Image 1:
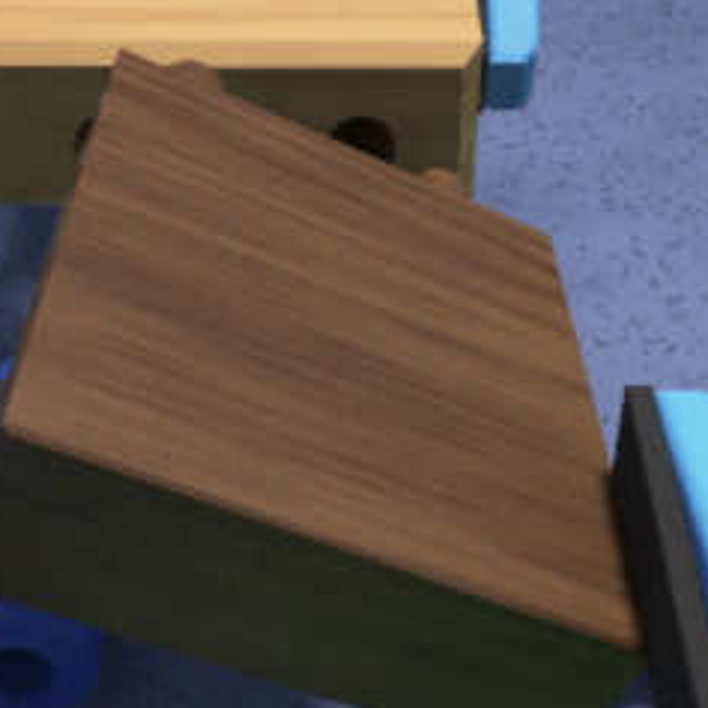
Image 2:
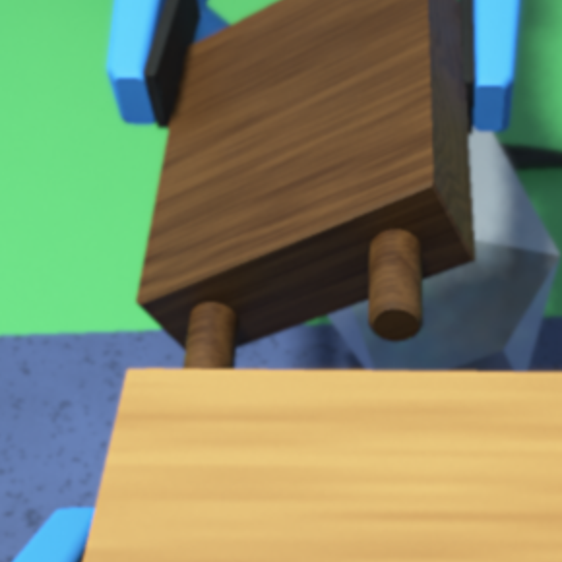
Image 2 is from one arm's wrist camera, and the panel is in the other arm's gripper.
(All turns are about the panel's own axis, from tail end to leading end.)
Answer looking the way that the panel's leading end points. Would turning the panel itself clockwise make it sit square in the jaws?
No
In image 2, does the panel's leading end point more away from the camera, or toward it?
Toward
